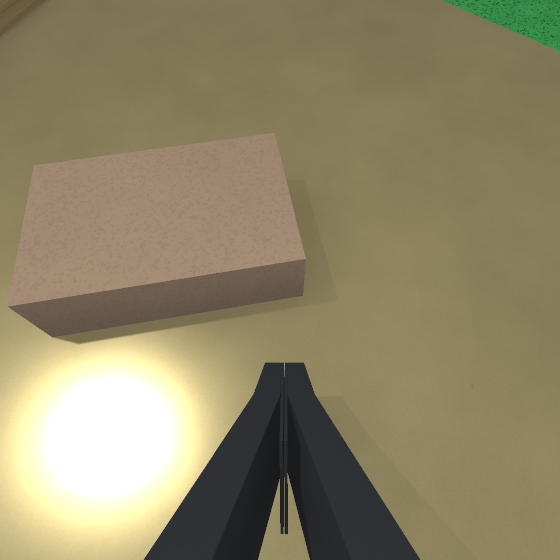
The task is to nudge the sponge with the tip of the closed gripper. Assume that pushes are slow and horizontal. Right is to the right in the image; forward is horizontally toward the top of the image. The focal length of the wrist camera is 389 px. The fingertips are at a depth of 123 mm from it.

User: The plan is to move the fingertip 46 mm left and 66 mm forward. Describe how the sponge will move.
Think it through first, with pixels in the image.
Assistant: The push goes from [284, 397] to [170, 230].
In the image, it goes mostly up.
The center of mass is at [168, 230]. Projected to the push's height, it's at [163, 219].
The push's line passes through the center of mass.
Pushing up, through the center of mass, slides it with almost no turn.
Answer: It slides along with almost no turn.

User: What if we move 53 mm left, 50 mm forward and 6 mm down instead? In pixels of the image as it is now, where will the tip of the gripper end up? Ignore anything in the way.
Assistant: [149, 272]

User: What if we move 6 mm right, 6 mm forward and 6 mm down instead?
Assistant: [302, 384]

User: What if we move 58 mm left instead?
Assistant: [102, 398]
